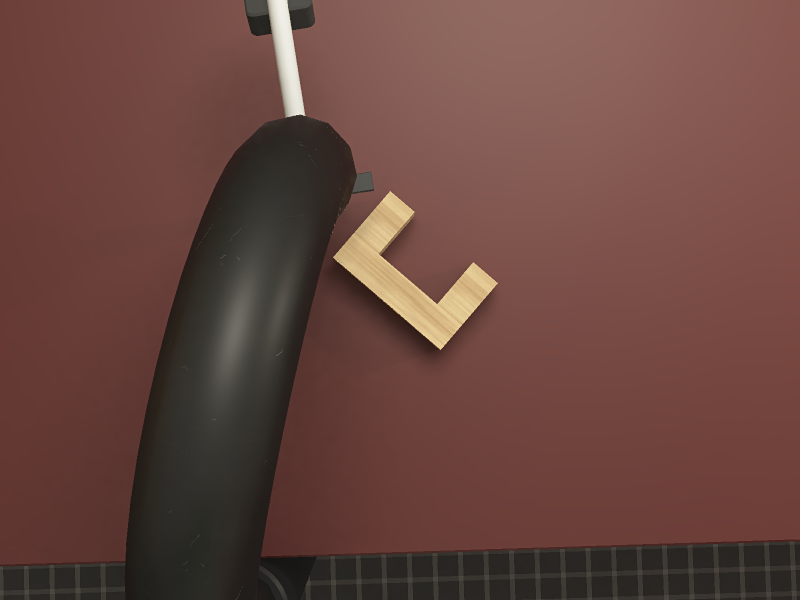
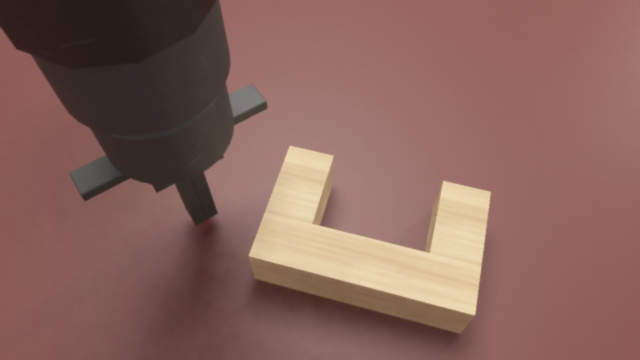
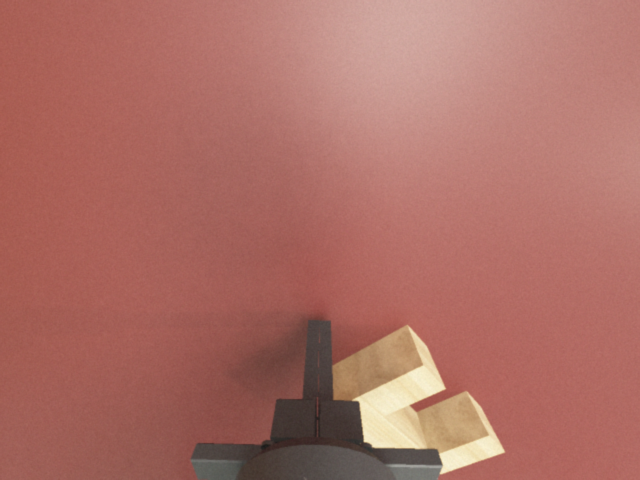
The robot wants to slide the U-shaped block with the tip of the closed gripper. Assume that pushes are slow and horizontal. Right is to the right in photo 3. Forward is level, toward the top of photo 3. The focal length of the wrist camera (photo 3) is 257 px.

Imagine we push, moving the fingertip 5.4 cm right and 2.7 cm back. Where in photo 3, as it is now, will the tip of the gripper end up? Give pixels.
(398, 356)

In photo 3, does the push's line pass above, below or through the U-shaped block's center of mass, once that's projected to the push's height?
Above it

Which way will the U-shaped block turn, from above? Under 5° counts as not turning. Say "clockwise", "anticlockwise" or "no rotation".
clockwise
